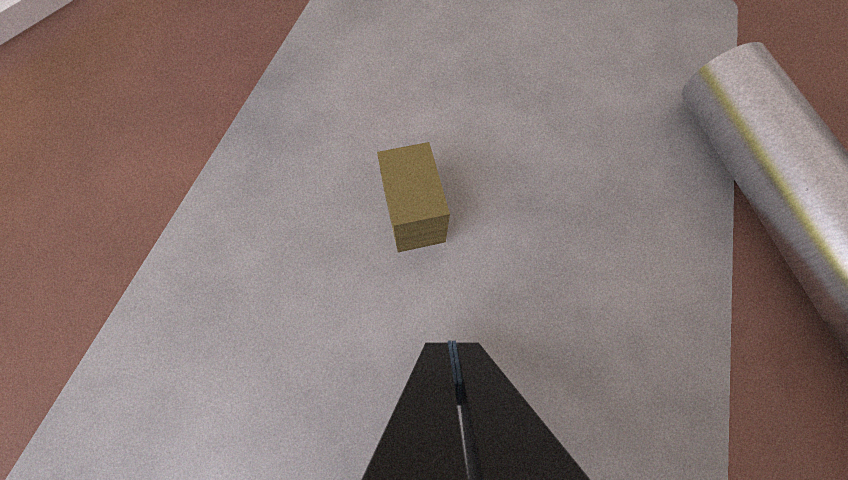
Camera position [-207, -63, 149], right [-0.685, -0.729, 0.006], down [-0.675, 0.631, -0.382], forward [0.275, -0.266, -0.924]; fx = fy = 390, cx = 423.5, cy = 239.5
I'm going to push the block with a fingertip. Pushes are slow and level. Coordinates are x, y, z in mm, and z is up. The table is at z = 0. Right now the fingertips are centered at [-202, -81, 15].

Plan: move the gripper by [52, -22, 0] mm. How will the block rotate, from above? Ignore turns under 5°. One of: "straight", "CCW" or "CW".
CW

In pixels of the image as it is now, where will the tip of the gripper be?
[396, 208]
